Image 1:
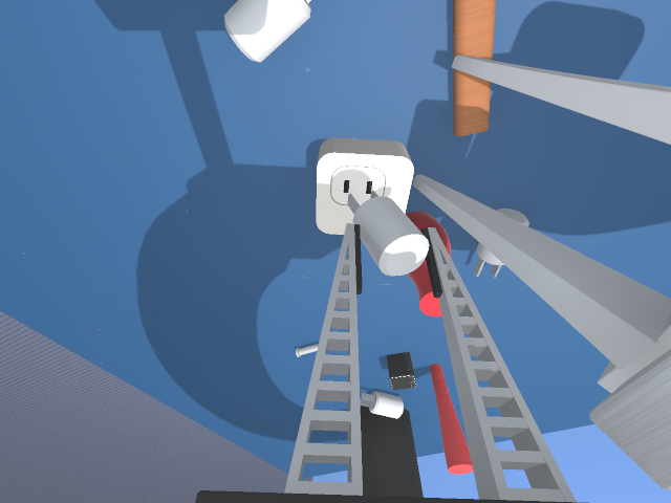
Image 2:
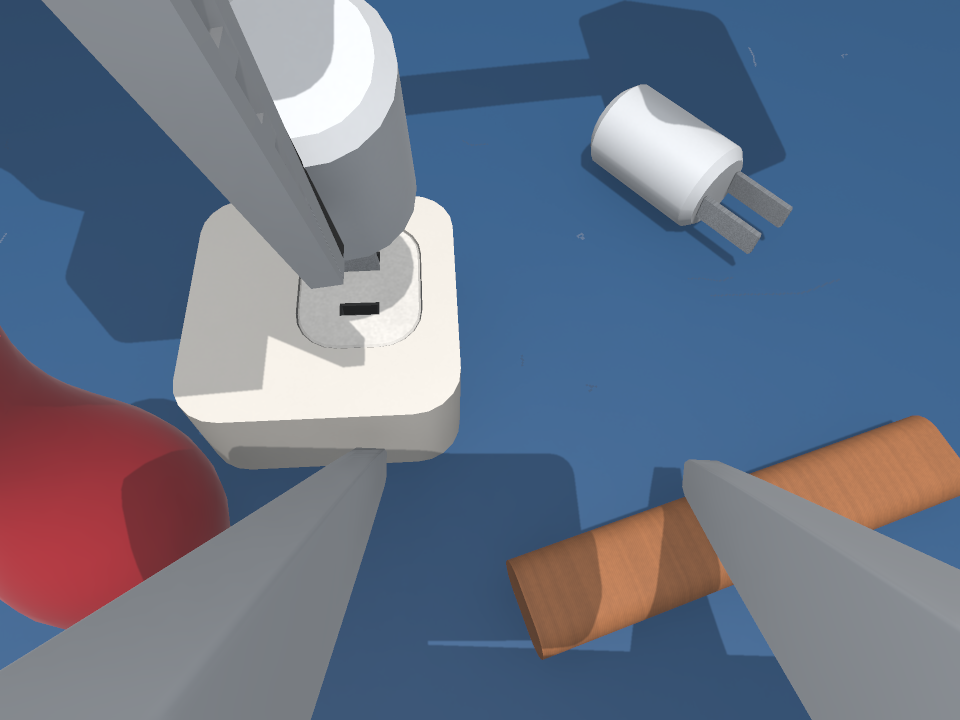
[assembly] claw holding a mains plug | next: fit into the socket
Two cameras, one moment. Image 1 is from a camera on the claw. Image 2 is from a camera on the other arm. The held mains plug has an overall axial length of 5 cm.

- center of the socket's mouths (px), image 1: [357, 187]
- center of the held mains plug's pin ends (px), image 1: [360, 197]
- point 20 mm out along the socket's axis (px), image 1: [359, 205]
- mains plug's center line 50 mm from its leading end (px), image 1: [406, 258]
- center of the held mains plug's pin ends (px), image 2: [361, 233]
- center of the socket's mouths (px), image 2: [360, 282]
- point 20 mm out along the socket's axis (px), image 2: [346, 213]
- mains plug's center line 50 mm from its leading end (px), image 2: [289, 59]
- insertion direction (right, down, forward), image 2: [-0.04, 0.50, 0.87]
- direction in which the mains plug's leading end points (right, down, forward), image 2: [-0.03, 0.18, 0.98]
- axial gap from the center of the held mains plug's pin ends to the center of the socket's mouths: 15.3 mm
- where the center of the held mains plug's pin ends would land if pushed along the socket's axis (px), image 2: [370, 284]
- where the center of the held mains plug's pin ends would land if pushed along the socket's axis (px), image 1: [359, 183]
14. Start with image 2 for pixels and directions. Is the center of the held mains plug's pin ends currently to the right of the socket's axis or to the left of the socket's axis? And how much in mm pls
right, 1.9 mm
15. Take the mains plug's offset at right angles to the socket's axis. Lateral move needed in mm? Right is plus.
-1.9 mm
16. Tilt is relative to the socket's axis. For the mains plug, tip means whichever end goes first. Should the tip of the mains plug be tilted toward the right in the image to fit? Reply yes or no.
no
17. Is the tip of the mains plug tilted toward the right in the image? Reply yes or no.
yes
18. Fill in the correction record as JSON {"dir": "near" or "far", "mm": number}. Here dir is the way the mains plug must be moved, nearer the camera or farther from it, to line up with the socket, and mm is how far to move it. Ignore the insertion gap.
{"dir": "far", "mm": 1.0}
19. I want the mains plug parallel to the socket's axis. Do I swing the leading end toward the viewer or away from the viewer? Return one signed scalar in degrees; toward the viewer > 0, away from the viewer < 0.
19
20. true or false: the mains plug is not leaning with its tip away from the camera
false
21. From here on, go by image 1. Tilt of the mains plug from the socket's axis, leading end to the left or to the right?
left
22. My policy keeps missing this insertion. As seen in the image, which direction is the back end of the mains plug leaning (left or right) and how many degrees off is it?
Right, 19 degrees
